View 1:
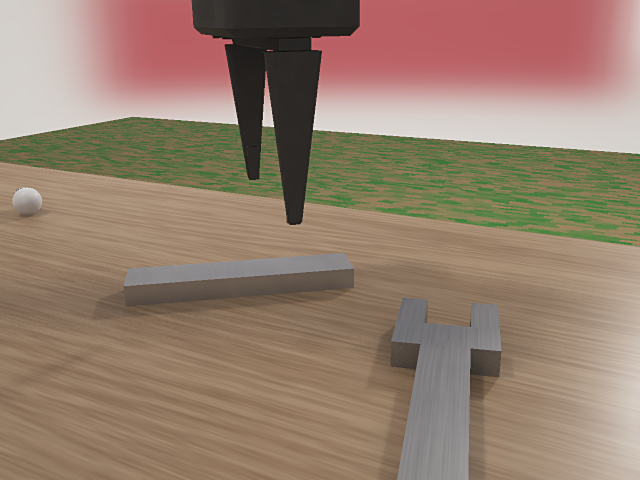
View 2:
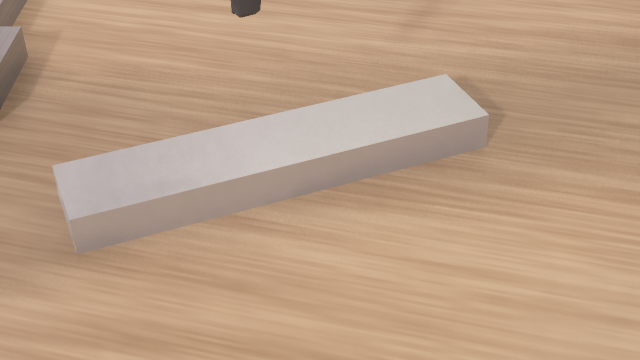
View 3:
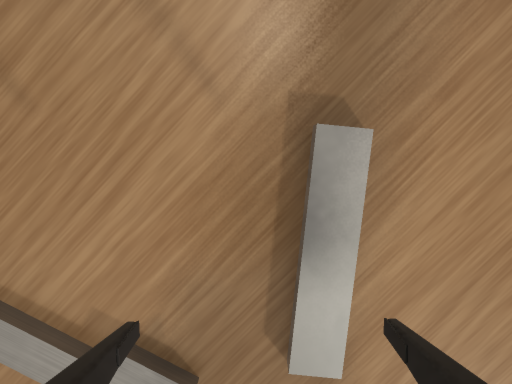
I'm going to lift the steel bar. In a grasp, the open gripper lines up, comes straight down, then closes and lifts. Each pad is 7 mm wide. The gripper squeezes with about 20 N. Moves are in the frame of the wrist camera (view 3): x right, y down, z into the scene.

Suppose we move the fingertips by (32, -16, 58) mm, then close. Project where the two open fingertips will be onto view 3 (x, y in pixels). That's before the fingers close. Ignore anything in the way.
(230, 261) and (403, 258)

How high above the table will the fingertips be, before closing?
8 mm

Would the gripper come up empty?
No

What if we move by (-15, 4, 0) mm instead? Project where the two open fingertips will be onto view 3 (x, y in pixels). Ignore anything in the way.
(102, 338) and (346, 335)

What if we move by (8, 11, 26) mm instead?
(175, 329) and (380, 327)

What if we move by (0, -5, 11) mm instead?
(147, 307) and (374, 304)

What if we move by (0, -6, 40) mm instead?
(165, 286) and (355, 284)

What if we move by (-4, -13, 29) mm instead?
(150, 278) and (353, 275)

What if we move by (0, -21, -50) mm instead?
(76, 320) and (453, 315)
